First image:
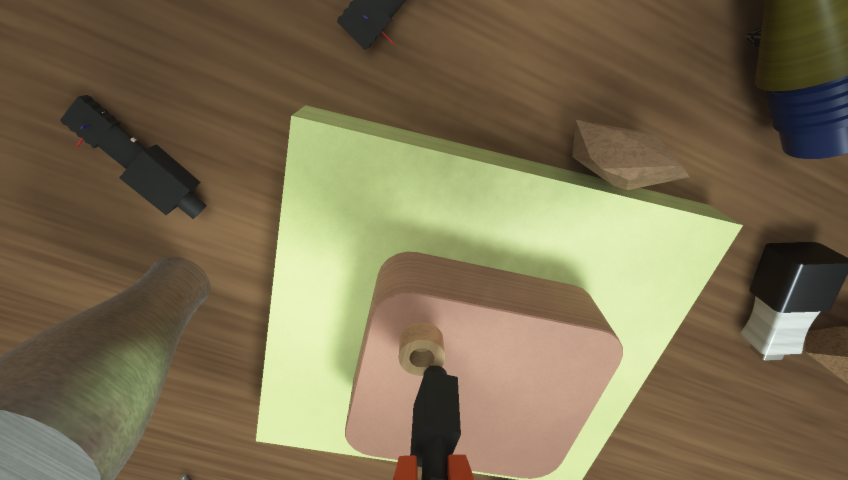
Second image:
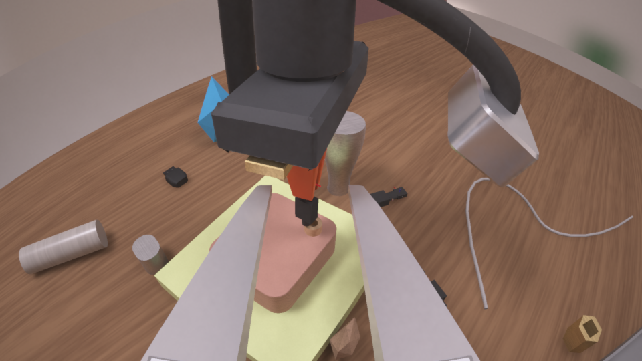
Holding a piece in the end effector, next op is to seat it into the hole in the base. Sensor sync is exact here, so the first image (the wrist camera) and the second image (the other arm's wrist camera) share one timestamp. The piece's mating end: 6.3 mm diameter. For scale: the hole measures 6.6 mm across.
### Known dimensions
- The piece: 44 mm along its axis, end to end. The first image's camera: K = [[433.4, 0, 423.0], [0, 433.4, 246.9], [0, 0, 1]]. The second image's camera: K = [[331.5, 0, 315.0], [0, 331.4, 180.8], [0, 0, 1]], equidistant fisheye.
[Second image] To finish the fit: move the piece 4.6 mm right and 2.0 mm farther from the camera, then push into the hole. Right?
Not yet. Swing the piece's back end 3° closer to the camera, pivoting on its tip. Then make that move, and guide it straight in.
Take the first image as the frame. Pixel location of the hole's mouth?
[421, 358]
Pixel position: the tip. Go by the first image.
[435, 374]
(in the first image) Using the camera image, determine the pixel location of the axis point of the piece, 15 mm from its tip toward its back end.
[434, 419]
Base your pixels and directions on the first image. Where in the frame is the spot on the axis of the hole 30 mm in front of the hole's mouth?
[424, 458]
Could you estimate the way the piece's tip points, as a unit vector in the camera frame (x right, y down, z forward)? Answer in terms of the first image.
[0.03, -0.45, 0.89]
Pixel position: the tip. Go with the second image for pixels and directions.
[306, 223]
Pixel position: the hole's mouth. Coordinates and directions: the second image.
[313, 222]
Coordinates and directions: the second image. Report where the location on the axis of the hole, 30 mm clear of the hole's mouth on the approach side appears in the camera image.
[313, 191]
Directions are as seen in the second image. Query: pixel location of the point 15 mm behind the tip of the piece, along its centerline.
[306, 207]
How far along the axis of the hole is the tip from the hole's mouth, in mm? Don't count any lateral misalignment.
2.1 mm
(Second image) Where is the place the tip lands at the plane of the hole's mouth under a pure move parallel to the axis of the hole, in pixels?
[306, 225]
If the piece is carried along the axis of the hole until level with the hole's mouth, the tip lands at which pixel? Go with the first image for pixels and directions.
[434, 368]
